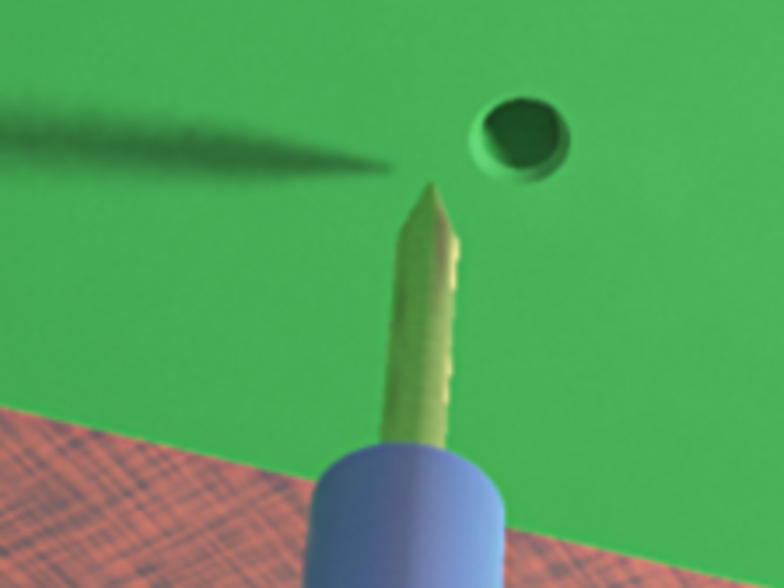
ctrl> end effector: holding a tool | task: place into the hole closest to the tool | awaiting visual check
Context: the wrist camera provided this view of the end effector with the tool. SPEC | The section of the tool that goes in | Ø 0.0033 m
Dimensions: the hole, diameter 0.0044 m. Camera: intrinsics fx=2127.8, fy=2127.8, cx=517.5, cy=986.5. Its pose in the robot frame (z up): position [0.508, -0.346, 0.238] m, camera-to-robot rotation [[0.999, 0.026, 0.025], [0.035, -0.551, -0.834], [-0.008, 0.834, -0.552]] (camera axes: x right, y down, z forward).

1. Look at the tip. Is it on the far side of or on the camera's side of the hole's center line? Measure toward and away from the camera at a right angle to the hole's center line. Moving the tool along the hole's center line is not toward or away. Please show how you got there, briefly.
Tip at [430, 186], hole at [520, 140]
Gap along the axis ≈ 1.3 mm
Pushed straight in, it lands at [431, 171]
Its miss has a component of 34.6 px away from the camera
Scale that way ≈ 15.91 px/mm
Offset = 34.6 / 15.91 = 2.2 mm
Answer: Far side

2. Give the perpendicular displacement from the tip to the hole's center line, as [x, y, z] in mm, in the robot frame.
[4.8, 2.1, 0.0]

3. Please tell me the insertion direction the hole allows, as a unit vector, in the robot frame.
[0.00, 0.00, -1.00]

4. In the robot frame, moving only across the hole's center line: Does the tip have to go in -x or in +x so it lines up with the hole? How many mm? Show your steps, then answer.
Move right ≈ 4.8 mm, along [1.00, -0.01, 0.00]
Move away from the camera ≈ -2.2 mm, along [-0.01, -1.00, 0.00]
x: 4.8 × 1.0 + -2.2 × -0.01 = 4.8 mm
Answer: 4.8 mm +x

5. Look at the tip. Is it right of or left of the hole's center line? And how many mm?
4.8 mm left

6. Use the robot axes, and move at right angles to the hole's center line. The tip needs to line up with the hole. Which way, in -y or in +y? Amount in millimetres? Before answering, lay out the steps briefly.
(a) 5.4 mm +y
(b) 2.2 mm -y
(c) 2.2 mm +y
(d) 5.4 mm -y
Move right ≈ 4.8 mm, along [1.00, -0.01, 0.00]
Move away from the camera ≈ -2.2 mm, along [-0.01, -1.00, 0.00]
y: 4.8 × -0.01 + -2.2 × -1.0 = 2.2 mm
Answer: c

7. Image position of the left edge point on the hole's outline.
[480, 139]

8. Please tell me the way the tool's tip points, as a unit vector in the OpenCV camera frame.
[0.02, -0.83, 0.55]

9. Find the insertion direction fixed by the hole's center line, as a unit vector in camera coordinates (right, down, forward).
[0.01, -0.83, 0.55]

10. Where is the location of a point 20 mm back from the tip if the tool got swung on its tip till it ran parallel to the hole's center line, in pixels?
[418, 437]
